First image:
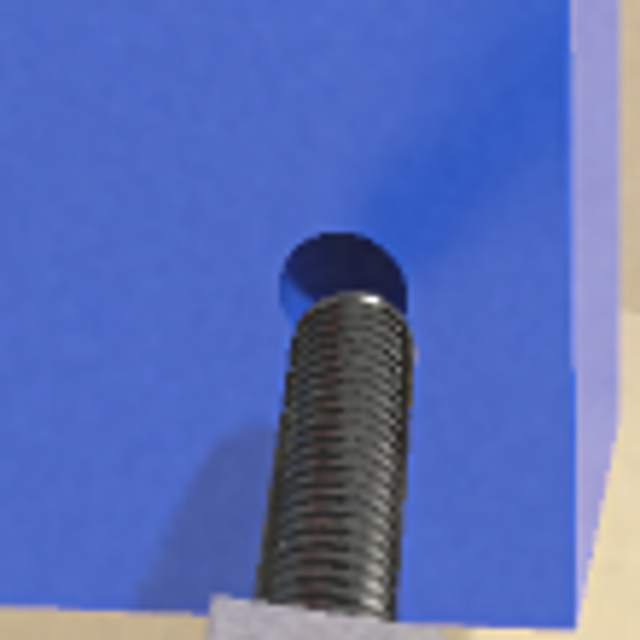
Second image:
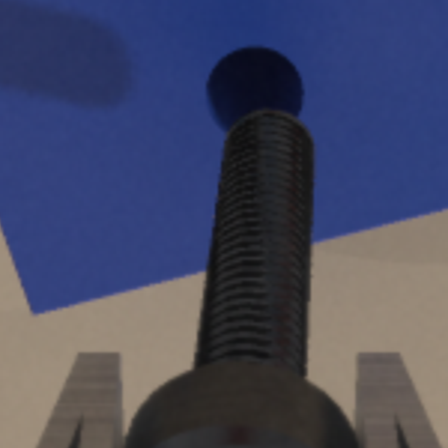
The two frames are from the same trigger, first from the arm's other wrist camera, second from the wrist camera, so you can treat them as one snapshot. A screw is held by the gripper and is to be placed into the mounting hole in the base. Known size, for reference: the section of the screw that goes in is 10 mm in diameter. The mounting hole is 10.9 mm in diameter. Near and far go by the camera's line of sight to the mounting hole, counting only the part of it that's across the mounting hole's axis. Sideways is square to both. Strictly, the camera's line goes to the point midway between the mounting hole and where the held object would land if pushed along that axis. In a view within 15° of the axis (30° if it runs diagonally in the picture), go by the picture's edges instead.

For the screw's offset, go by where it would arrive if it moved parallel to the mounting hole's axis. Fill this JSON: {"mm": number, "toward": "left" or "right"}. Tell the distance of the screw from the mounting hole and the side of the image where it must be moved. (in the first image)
{"mm": 2.3, "toward": "left"}

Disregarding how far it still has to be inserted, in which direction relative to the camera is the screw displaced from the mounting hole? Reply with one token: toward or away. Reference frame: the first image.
toward

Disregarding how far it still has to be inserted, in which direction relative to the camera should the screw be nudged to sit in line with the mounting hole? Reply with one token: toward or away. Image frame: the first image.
away

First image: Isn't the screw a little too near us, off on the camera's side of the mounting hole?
Yes

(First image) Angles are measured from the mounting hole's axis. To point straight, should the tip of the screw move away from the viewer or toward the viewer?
away

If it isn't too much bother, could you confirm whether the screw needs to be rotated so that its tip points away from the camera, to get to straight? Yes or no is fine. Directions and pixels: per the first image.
Yes

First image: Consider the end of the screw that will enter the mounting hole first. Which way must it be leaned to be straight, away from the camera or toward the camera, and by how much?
Away from the camera, 2°

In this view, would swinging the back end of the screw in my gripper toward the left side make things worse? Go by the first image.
No

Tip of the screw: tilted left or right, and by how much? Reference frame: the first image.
Left by 8°
